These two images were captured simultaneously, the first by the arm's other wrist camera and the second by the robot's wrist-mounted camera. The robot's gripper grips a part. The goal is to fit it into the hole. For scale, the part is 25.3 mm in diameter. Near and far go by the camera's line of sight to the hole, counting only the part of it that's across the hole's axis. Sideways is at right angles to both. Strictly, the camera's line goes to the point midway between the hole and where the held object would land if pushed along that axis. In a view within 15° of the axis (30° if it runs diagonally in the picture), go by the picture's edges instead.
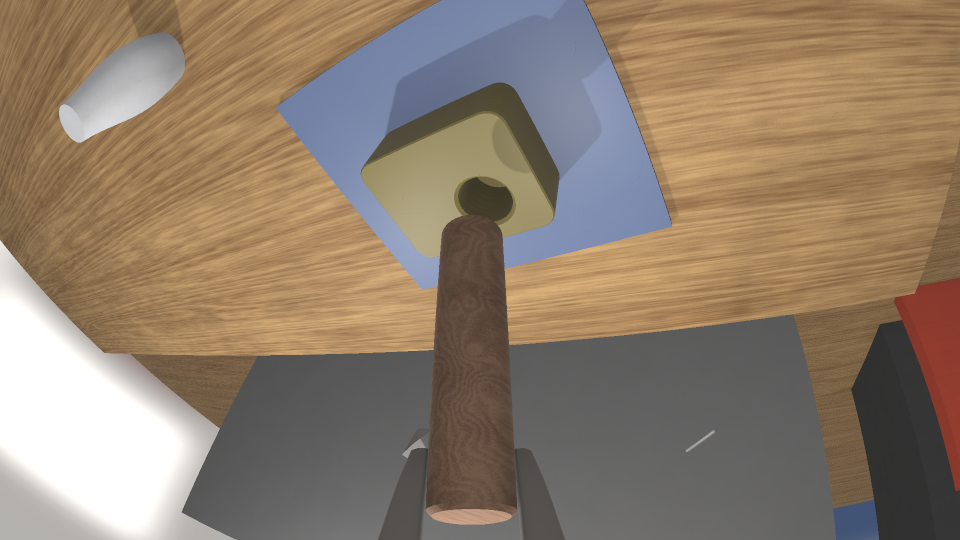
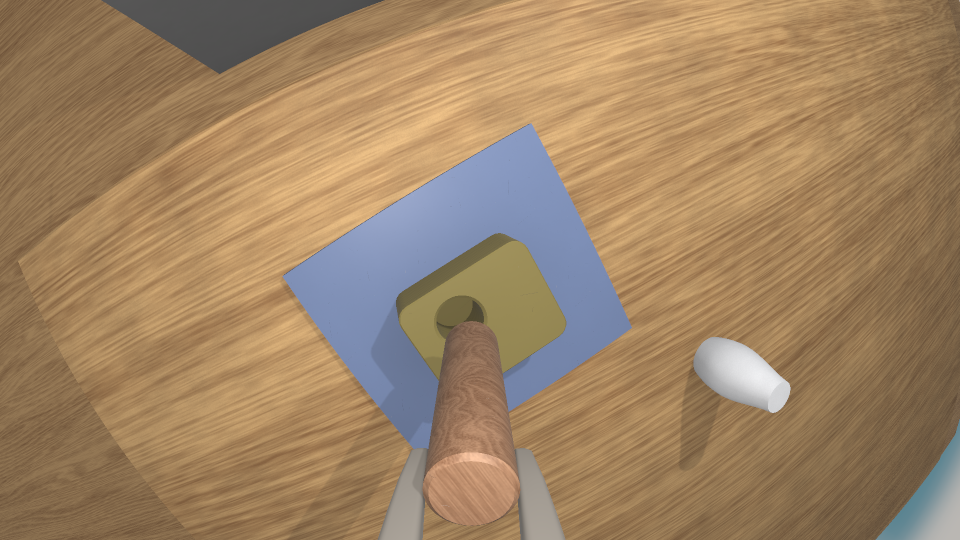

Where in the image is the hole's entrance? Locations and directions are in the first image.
[484, 202]
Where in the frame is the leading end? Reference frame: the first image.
[472, 235]
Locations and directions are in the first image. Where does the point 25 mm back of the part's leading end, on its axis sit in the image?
[471, 280]
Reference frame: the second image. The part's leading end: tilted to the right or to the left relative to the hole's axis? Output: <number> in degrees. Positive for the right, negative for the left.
10
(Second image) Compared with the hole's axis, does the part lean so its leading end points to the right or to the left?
Right
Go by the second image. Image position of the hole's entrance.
[460, 321]
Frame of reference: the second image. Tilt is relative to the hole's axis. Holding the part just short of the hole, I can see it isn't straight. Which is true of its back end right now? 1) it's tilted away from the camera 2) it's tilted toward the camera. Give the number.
2
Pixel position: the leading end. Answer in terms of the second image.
[471, 345]
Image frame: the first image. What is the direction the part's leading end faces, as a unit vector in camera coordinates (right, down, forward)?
[-0.01, -0.73, 0.68]
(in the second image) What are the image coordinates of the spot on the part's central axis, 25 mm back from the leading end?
[471, 365]
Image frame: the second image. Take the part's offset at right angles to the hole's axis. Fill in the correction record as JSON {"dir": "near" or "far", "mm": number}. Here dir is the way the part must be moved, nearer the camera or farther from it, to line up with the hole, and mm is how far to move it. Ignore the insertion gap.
{"dir": "near", "mm": 2.5}
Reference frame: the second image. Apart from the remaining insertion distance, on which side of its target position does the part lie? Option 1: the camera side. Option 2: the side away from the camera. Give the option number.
2
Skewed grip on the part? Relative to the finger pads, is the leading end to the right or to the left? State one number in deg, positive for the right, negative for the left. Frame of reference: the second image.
0
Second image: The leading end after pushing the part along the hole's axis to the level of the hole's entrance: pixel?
[460, 326]
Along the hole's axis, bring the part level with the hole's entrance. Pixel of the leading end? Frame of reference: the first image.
[484, 197]
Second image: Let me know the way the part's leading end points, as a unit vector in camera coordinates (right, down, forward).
[-0.03, -0.19, 0.98]
